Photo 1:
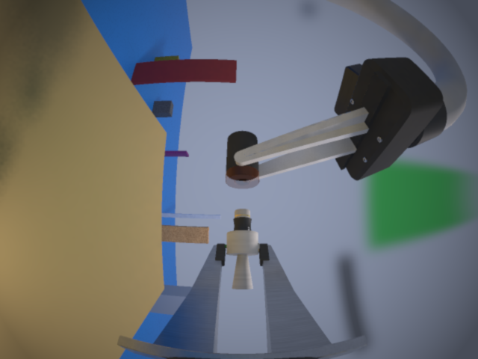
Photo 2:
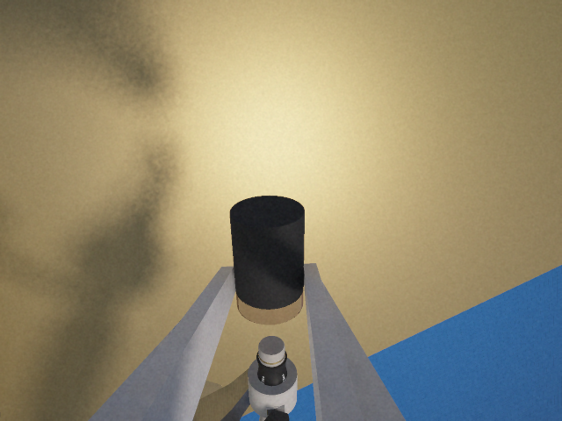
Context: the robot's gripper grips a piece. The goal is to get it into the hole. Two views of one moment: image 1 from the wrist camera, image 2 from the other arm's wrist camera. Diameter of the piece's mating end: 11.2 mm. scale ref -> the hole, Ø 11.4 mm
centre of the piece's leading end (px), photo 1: [242, 210]
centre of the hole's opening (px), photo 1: [242, 182]
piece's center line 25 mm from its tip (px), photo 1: [242, 245]
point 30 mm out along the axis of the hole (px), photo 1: [242, 220]
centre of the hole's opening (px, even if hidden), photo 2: [270, 302]
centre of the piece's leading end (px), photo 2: [271, 345]
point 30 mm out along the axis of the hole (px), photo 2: [271, 357]
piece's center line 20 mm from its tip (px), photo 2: [272, 378]
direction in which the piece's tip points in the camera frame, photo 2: [-0.02, -0.91, -0.42]
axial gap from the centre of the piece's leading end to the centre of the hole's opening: 22.7 mm
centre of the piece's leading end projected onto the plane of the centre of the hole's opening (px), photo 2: [270, 302]
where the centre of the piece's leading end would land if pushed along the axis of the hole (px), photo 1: [242, 182]

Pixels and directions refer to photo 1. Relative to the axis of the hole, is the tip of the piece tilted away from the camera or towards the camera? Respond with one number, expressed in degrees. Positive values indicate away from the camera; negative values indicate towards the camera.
0
